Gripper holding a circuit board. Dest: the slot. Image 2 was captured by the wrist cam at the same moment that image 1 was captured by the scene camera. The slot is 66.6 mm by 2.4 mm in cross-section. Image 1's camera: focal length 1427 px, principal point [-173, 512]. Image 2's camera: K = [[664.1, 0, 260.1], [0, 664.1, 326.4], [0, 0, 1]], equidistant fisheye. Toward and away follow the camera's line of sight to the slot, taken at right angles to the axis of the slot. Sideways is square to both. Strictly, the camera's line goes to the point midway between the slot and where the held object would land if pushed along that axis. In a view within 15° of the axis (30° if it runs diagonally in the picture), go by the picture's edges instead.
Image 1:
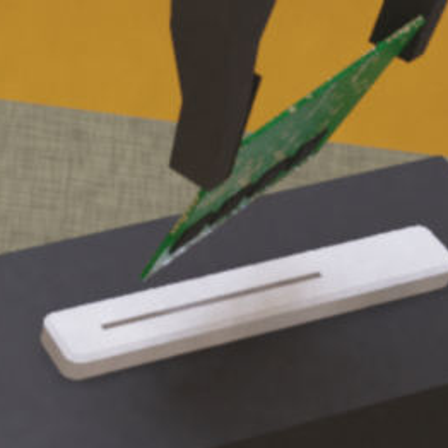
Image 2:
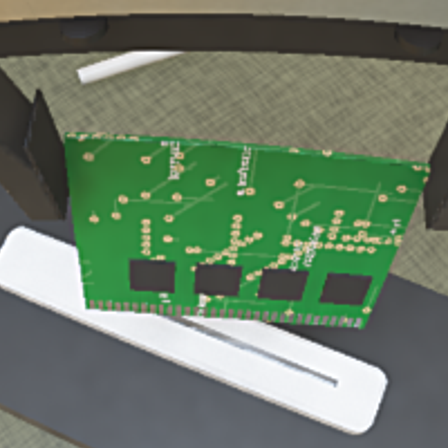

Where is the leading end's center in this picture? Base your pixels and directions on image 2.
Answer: [226, 316]
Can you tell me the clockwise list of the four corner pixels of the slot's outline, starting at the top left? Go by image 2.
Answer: [120, 291], [337, 379], [334, 387], [116, 298]
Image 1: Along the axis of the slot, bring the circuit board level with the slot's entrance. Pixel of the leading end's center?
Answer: [202, 296]
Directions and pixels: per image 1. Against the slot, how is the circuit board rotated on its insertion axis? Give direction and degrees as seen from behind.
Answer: Anticlockwise 21°
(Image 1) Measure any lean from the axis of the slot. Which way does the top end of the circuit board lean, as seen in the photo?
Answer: Right
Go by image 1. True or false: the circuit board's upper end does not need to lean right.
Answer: true
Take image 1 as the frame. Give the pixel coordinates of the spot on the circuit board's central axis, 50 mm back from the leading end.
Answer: [328, 85]
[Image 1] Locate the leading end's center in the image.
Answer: [230, 213]
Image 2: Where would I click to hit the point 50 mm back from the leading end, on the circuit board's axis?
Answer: [250, 151]
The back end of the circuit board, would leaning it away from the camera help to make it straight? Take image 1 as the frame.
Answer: Yes
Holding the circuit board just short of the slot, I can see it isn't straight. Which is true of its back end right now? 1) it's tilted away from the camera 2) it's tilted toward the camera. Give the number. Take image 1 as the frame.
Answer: 2
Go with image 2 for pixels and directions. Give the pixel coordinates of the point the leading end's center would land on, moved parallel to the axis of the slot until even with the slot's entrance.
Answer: [227, 348]
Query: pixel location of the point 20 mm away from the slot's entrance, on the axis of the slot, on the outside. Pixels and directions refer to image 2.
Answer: [223, 315]
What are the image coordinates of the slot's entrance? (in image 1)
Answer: [213, 300]
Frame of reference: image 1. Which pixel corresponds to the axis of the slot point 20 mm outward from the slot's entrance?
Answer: [233, 241]
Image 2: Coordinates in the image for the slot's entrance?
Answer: [224, 338]
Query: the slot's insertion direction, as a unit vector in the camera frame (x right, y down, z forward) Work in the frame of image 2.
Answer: [-0.03, 0.30, 0.95]
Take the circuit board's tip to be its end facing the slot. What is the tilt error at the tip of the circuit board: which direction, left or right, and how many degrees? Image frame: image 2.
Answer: Left, 7°
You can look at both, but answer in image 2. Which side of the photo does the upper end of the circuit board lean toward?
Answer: The right.
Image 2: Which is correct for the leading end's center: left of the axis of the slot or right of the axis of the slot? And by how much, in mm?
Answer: Right, 0.7 mm
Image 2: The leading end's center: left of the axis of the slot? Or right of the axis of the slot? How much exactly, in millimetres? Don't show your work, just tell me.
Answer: Right, 0.7 mm
